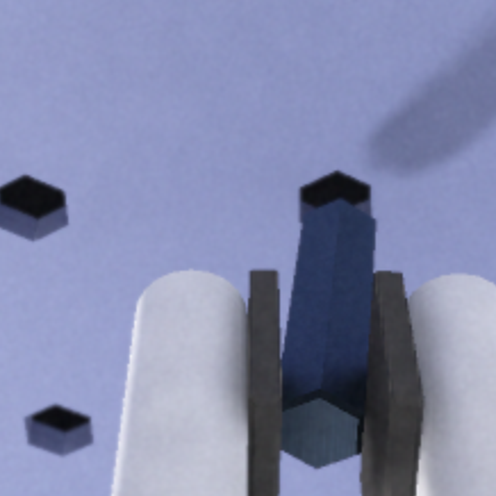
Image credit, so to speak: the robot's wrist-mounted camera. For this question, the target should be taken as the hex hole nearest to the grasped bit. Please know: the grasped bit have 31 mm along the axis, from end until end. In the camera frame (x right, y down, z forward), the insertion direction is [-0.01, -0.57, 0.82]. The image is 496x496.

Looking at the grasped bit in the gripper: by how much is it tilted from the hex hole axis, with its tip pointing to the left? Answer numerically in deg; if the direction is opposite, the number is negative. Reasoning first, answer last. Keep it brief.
Tip at (339,232)
30 mm back along its center line: (318,428)
If it were straight, that would be at (357,463)
The difference has a component of 36.0 px to the left
At about 12.29 px/mm, that's 36.0 / 12.29 = 2.9 mm
Its rear end leans asin(2.9 / 30) = 6° that way, so its tip points to the right
=> -6
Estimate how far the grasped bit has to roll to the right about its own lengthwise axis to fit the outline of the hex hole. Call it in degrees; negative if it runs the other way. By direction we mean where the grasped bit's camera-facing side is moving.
-2
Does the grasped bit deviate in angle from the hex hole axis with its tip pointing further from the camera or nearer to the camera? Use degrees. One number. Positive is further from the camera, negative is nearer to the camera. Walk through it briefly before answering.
Tip at (339,232)
30 mm back along its center line: (318,428)
If it were straight, that would be at (357,463)
The difference has a component of 34.1 px nearer to the camera
At about 8.48 px/mm, that's 34.1 / 8.48 = 4.0 mm
Its rear end leans asin(4.0 / 30) = 8° that way, so its tip points further from the camera
=> 8
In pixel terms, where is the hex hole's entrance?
(336,204)
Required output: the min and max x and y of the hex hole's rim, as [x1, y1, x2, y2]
[298, 172, 374, 236]
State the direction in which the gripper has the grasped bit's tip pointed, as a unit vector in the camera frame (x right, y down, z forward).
[0.10, -0.46, 0.88]
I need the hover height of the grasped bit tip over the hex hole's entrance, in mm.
4.4 mm
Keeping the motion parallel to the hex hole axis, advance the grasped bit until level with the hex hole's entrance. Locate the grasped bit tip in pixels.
(336,204)
